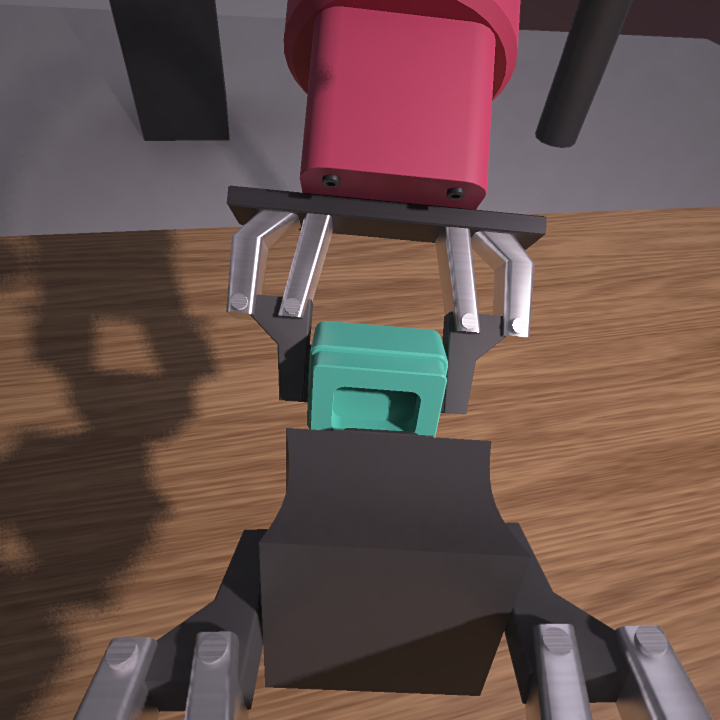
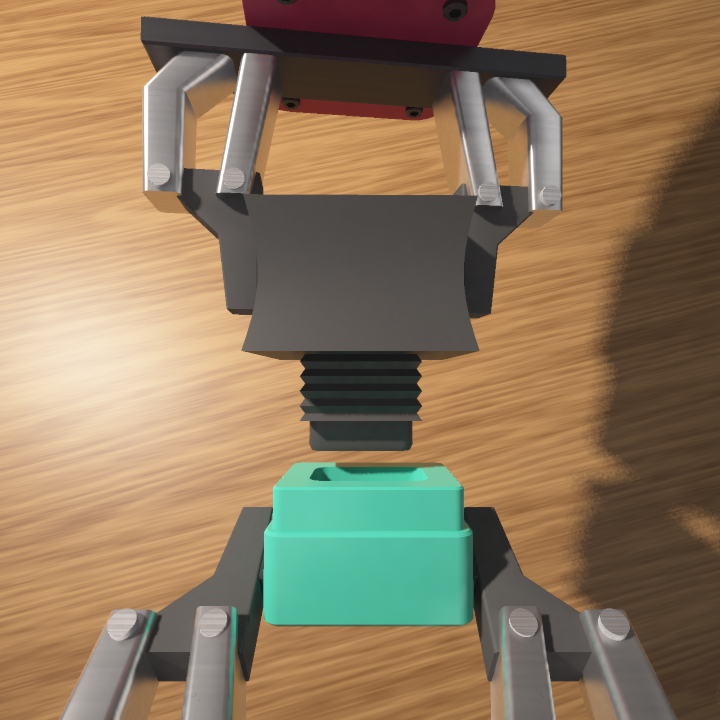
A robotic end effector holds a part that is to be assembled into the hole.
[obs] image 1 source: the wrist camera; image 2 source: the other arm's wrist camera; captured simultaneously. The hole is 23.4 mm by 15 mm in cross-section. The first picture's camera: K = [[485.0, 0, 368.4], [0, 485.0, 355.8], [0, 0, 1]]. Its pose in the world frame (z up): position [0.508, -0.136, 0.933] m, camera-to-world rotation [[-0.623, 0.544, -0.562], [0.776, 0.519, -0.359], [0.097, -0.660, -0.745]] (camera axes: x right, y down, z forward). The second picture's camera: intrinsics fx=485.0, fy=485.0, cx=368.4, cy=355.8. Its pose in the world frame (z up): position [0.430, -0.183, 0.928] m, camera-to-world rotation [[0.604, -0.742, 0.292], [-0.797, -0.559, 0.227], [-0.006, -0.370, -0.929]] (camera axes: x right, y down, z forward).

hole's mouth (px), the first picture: (375,412)
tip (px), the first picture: (378,449)
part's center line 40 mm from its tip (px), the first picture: (382,580)
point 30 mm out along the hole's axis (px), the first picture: (377,494)
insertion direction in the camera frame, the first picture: [0.00, -0.49, 0.87]
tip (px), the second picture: (361,446)
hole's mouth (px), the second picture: (368,473)
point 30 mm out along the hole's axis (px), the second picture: (368,329)
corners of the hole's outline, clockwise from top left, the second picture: (316,466), (420,466), (429,480), (307,480)
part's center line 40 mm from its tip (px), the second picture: (361,272)
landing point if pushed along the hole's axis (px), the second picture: (361,465)
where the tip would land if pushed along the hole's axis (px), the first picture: (378,439)
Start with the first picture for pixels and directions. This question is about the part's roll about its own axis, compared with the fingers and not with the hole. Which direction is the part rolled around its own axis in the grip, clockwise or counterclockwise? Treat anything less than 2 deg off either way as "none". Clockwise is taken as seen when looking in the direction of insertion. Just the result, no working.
clockwise
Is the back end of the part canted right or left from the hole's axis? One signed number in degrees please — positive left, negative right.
0
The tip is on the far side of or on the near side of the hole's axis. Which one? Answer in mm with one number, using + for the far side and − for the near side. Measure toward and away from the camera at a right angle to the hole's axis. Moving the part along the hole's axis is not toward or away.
9
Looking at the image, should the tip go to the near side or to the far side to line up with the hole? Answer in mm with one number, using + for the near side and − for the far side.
9
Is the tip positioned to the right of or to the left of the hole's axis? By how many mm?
right, 1 mm
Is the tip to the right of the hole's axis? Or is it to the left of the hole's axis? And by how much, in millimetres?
right, 1 mm
